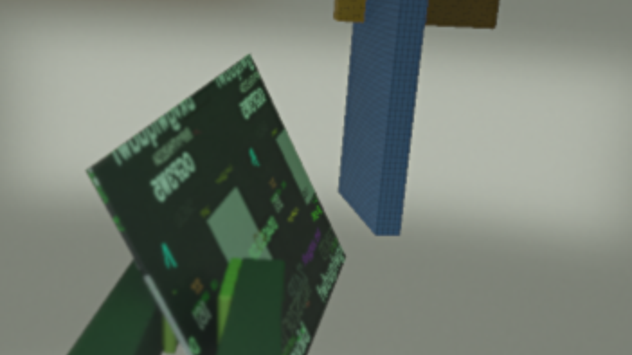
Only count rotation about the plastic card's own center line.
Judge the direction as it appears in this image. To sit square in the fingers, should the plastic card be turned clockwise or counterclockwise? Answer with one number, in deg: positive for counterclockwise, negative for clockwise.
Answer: -28

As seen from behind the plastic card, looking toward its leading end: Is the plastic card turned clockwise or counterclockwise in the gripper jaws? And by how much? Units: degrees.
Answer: 28° counterclockwise

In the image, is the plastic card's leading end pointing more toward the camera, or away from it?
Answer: Away

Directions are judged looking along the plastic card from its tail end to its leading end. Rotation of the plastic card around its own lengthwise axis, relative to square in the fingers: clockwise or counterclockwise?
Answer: Counterclockwise

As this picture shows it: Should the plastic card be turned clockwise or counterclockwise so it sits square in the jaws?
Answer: Clockwise
